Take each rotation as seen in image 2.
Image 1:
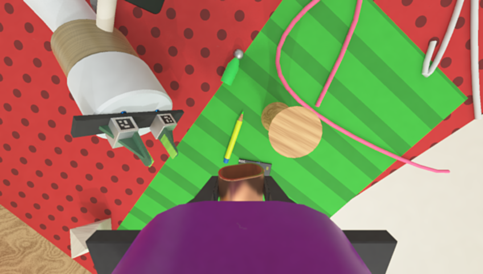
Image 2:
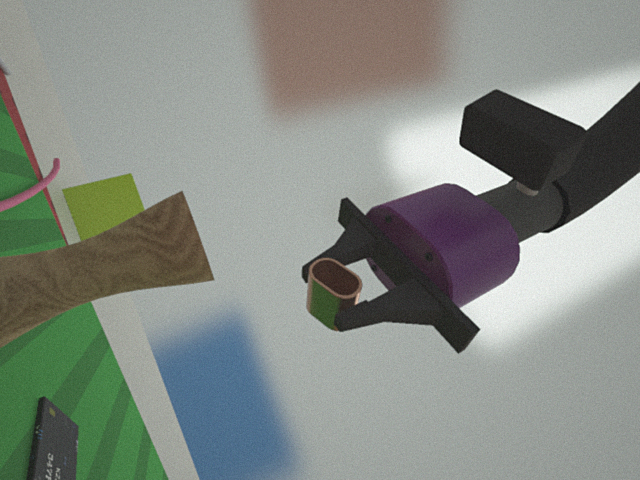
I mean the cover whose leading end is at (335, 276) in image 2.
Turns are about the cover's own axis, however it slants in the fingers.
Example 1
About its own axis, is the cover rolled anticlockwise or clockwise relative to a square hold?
anticlockwise
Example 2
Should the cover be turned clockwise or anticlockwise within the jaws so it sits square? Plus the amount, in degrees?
clockwise, 19°
